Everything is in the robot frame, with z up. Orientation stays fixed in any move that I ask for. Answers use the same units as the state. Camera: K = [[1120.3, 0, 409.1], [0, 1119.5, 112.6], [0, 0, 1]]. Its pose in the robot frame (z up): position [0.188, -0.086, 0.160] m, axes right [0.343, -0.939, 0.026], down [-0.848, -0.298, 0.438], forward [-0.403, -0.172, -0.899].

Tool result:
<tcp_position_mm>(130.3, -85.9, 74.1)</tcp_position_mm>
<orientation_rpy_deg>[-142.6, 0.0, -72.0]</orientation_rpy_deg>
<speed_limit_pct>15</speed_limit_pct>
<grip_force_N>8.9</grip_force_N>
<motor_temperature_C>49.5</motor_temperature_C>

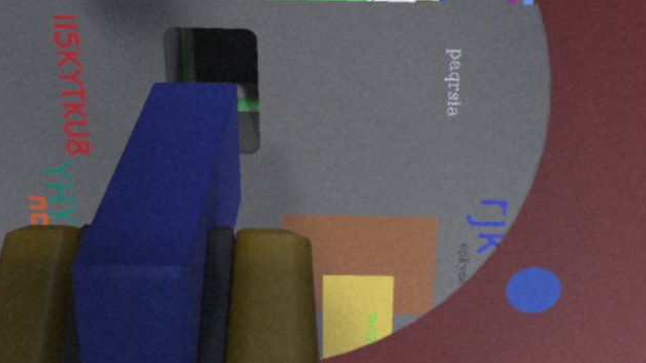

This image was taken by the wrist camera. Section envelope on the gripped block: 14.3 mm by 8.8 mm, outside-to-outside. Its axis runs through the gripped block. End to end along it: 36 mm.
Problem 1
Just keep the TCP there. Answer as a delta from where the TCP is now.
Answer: (0.0, 0.0, 0.0)

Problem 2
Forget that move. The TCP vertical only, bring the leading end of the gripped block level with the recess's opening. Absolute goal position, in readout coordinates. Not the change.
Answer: (130.3, -85.9, 62.7)
